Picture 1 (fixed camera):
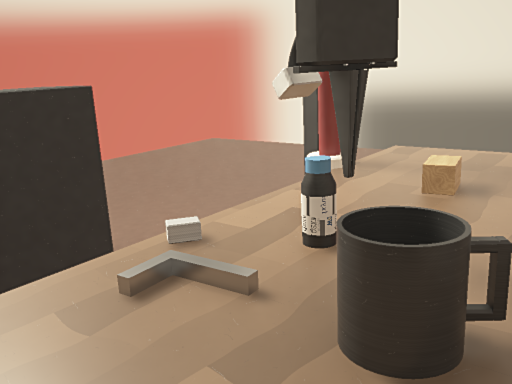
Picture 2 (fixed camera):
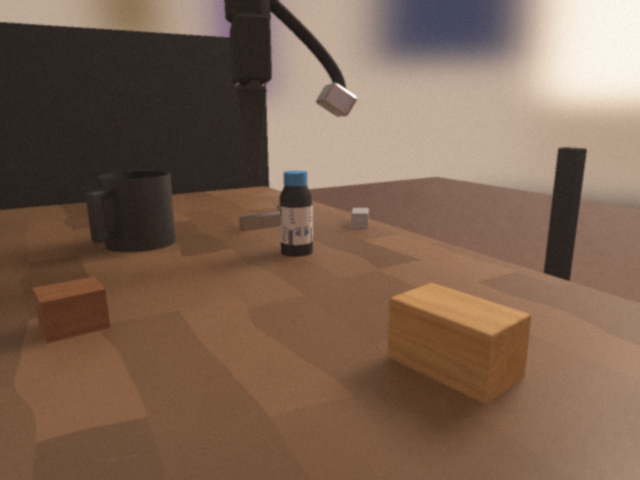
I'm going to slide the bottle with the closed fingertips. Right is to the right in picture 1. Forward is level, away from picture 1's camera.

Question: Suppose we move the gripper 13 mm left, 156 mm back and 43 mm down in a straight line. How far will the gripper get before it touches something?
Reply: About 125 mm
